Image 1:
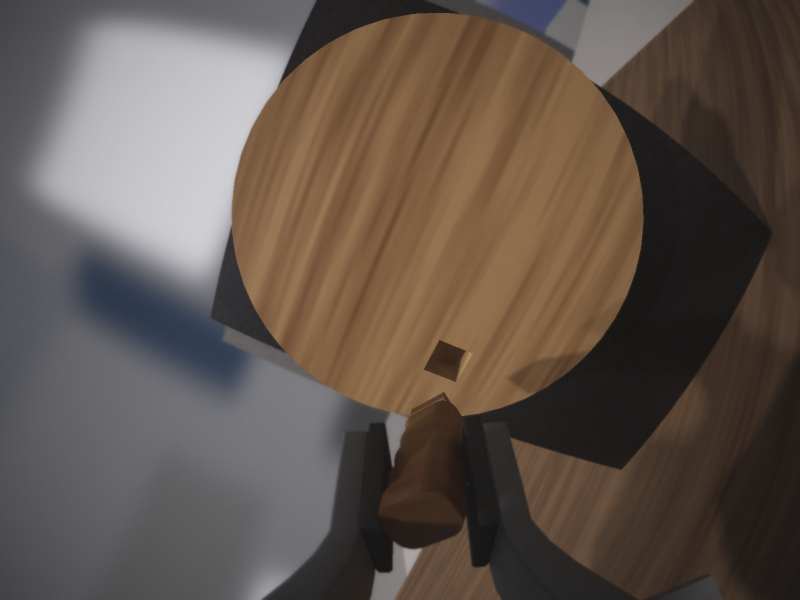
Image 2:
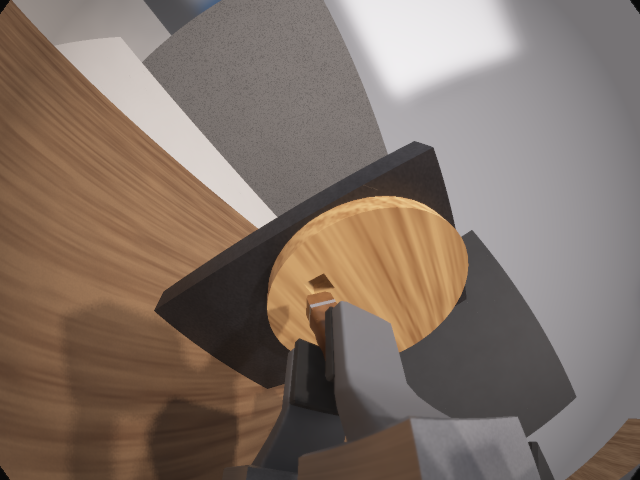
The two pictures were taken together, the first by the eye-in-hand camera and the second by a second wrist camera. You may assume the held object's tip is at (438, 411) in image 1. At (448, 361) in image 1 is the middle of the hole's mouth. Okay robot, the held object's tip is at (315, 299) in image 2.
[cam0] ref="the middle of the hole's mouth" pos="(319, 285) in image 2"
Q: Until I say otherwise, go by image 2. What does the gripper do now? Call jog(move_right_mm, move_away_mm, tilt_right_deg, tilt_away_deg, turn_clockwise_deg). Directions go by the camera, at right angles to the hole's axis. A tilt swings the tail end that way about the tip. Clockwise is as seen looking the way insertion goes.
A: jog(1.8, 4.8, -13, -5, -32)
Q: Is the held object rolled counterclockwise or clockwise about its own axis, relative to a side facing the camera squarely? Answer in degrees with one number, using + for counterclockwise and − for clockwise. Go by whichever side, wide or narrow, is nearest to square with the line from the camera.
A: -20.7
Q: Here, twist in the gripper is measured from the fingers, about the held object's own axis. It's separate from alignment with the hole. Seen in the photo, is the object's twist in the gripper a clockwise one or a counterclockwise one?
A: It's a counterclockwise twist.
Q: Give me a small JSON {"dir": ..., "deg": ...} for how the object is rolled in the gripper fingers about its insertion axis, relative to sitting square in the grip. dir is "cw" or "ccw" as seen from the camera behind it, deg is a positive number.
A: {"dir": "ccw", "deg": 28.8}
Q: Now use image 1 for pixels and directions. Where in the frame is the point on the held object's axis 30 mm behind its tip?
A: (422, 510)
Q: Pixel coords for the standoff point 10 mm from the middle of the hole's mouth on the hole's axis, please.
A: (450, 388)
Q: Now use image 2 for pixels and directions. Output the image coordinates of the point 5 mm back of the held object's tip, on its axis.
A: (322, 312)
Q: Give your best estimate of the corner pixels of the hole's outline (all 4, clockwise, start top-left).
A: (303, 283), (323, 273), (334, 287), (315, 297)
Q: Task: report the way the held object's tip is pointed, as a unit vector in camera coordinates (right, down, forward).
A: [-0.36, -0.52, 0.78]
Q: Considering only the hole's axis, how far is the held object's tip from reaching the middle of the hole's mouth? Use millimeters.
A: 11.0 mm
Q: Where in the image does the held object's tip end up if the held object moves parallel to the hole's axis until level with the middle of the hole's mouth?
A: (311, 275)
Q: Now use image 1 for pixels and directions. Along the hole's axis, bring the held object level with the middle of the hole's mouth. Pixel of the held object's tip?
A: (436, 380)
